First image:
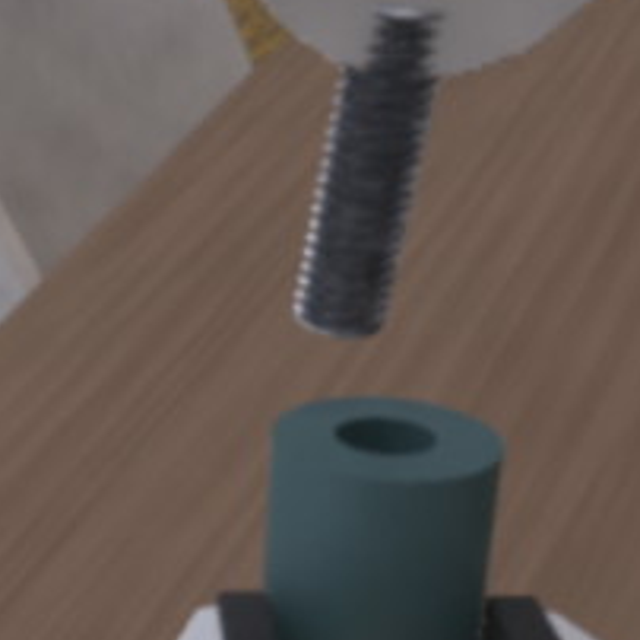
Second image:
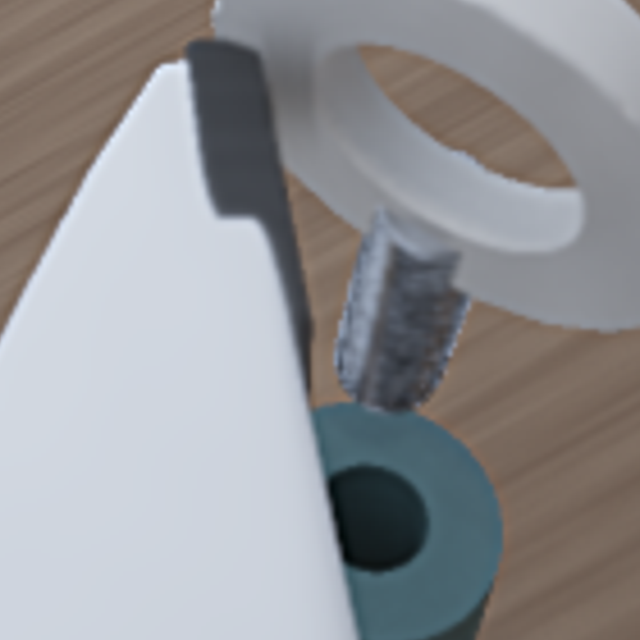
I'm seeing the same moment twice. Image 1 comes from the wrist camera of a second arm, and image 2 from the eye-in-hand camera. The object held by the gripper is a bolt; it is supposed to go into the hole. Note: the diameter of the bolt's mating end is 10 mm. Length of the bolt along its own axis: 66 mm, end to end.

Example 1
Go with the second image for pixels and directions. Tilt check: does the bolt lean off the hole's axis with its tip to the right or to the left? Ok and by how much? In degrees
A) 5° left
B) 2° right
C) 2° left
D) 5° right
C

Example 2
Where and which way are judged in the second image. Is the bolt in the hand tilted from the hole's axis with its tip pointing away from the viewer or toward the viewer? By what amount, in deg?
10° away

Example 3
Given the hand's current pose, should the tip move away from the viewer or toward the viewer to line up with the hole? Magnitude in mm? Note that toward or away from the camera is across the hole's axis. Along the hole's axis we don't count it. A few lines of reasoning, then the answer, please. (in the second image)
The second image: tip at [387, 364], hole at [370, 517]
The first image: tip at [337, 320], hole at [385, 435]
Let g be the gap along the axis, d the offset away from the second image's camera, and s the offset to the right in the second image
s ≈ -1.2 mm
In the second image it looks 13.4 mm out along the axis: 0.48 g + 0.88 d + 0.01 s = 13.4
In the first image it looks 11.8 mm out along the axis: 0.93 g + 0.31 d + 0.19 s = 11.8
Solving: g = 9.6 mm, d = 10.0 mm
So: 10.0 mm toward
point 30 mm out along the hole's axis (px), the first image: [412, 144]
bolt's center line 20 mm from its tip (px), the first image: [375, 140]
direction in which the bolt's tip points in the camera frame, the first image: [-0.10, 0.85, 0.52]
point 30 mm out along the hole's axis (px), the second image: [407, 337]
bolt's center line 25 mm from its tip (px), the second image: [423, 247]
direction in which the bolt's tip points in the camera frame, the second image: [0.00, 0.56, 0.83]
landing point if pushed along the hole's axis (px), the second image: [376, 419]
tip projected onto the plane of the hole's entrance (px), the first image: [331, 404]

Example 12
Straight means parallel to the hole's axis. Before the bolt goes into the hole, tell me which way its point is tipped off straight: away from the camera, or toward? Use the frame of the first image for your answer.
Away

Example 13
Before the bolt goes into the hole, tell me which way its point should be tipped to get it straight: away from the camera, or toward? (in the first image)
Toward
